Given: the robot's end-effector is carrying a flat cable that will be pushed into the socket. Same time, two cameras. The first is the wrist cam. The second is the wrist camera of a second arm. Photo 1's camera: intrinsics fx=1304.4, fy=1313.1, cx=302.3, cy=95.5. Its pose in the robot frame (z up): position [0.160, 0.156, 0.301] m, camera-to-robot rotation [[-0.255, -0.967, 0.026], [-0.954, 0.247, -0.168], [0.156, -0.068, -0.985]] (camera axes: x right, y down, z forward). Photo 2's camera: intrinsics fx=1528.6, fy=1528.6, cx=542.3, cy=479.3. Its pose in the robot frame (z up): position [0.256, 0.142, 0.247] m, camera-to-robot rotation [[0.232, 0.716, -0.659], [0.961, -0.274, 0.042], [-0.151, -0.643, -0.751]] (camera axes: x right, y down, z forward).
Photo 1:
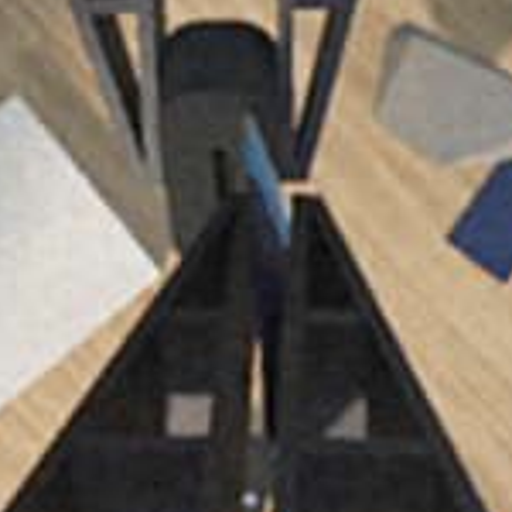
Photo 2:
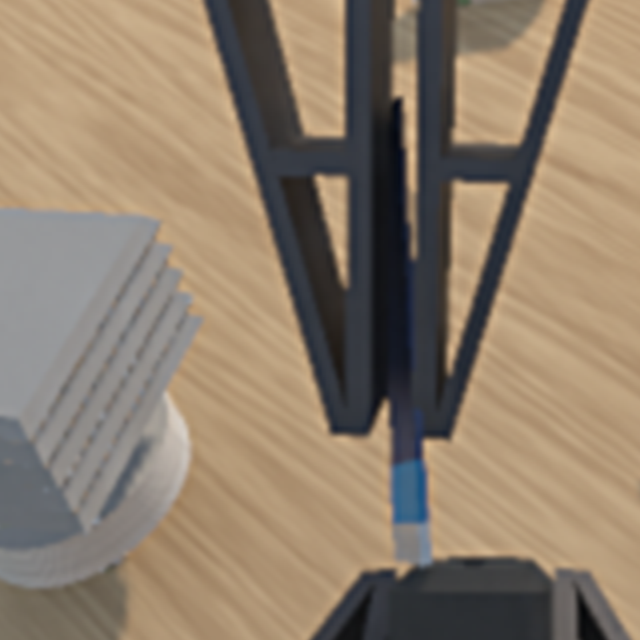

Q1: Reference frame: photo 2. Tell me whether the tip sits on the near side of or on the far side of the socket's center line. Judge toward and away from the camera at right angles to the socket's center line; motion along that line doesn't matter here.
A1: Near side
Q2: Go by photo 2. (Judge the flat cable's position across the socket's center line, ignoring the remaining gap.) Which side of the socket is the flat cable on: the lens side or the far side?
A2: the lens side
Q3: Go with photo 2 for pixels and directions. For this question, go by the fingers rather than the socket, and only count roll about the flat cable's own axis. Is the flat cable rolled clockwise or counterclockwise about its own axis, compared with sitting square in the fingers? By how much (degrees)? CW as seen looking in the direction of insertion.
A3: 13.4° counterclockwise
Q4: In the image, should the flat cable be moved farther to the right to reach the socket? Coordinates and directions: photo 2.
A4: Yes
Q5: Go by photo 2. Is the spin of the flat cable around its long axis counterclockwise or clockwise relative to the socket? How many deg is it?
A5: 13.4° counterclockwise
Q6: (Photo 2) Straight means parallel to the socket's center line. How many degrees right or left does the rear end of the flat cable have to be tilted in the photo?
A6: 3.2° right.
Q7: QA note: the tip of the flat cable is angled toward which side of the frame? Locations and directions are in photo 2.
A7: Right
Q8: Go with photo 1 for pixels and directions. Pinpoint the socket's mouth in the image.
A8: x=226, y=196
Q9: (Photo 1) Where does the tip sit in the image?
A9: x=264, y=158
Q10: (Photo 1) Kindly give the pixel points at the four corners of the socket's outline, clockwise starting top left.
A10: x=212, y=149, x=231, y=148, x=238, y=239, x=221, y=239
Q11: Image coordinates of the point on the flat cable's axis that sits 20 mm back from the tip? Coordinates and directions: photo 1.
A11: x=274, y=281
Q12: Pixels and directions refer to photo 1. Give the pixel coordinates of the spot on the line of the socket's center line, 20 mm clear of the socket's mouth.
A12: x=223, y=318
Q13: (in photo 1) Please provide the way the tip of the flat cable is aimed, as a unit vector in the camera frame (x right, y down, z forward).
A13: [-0.08, -0.72, 0.69]
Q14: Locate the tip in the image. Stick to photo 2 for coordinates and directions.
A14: x=412, y=562
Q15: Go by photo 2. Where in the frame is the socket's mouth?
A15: x=471, y=562
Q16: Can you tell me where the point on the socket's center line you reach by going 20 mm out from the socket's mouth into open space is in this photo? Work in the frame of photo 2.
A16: x=471, y=374
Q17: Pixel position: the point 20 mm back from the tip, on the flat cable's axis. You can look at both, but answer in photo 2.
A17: x=401, y=365
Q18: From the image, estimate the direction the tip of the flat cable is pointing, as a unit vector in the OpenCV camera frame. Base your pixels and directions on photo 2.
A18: [0.06, 1.00, -0.01]
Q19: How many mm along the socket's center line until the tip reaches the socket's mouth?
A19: 0.3 mm
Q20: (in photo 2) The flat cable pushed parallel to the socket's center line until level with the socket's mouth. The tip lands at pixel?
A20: x=412, y=564
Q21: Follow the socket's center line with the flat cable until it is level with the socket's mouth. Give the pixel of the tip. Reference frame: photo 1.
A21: x=264, y=157
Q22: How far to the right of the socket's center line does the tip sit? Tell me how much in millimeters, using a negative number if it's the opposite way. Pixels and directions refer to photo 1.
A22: +5.2
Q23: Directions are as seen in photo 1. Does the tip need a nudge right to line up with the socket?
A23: No
